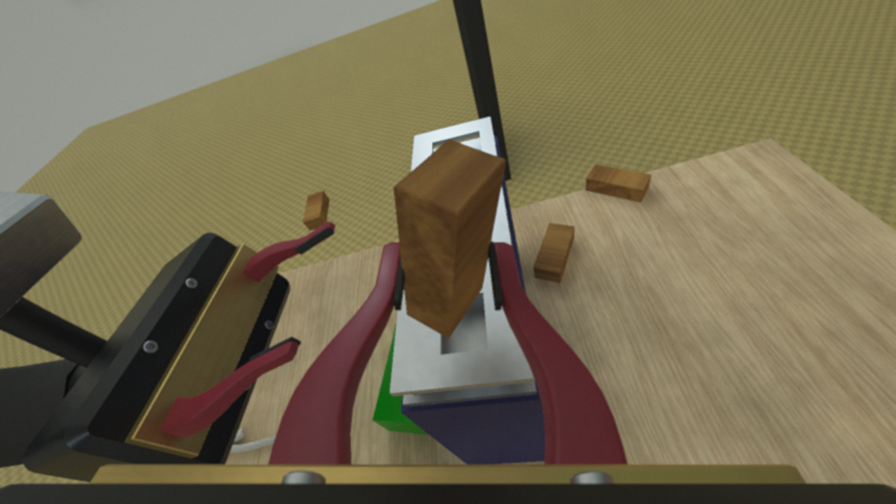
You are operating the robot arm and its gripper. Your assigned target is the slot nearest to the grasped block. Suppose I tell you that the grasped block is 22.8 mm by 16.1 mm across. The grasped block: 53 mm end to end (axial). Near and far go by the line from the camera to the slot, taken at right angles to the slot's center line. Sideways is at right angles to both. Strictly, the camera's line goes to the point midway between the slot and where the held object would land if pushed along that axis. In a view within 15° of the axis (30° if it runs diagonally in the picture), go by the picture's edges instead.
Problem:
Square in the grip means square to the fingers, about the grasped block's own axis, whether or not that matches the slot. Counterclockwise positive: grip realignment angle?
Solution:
+31°
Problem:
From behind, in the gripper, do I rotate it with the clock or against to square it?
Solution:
against
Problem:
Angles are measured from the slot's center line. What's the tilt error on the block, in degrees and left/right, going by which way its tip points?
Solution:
16° left
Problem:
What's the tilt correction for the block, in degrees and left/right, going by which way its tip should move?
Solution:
16° right
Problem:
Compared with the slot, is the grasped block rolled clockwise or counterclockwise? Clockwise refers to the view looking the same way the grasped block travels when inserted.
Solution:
clockwise
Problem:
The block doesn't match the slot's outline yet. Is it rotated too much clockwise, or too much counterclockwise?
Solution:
It's rotated too much clockwise.
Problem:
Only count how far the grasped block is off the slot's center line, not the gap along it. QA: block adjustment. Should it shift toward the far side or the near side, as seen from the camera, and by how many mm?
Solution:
Far side, 6.5 mm
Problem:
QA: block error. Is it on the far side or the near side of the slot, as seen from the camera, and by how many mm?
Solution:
Near side, 6.5 mm
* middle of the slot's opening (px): x=462, y=322
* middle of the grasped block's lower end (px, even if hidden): x=445, y=301
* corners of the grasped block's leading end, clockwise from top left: x=443, y=270, x=480, y=289, x=448, y=337, x=408, y=315
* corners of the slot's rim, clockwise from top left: x=440, y=299, x=483, y=292, x=488, y=348, x=440, y=354
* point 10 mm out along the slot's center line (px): x=456, y=310
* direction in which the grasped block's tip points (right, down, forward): [-0.03, 0.65, 0.76]
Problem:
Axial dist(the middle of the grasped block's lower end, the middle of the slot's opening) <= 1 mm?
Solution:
no
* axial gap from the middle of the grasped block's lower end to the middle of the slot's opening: 27.3 mm
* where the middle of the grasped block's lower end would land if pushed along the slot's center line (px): x=464, y=337
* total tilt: 17 degrees
